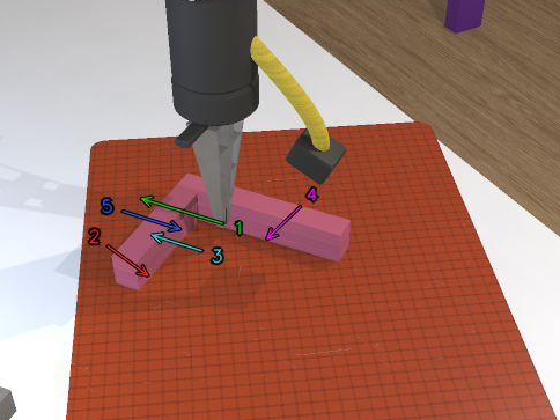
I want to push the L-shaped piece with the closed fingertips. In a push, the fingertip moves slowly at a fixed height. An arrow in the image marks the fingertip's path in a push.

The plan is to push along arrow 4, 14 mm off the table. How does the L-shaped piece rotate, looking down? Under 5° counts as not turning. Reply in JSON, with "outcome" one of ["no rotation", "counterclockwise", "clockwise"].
{"outcome": "clockwise"}
